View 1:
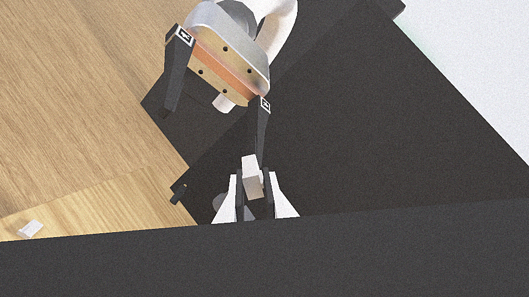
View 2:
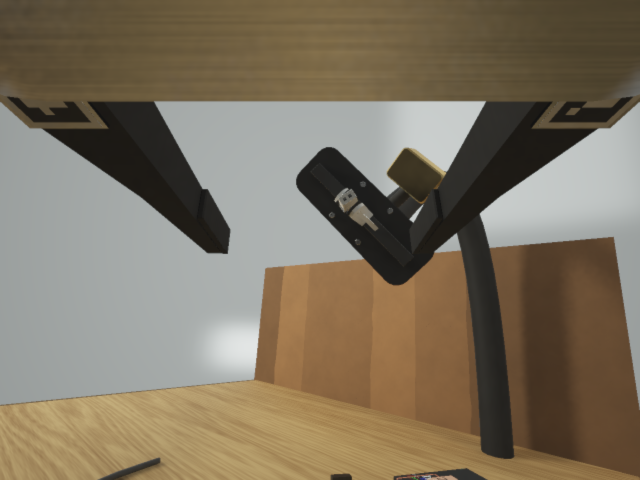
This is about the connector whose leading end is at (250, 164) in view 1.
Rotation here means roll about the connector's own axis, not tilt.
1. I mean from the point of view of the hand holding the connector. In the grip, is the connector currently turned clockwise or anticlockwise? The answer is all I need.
Anticlockwise
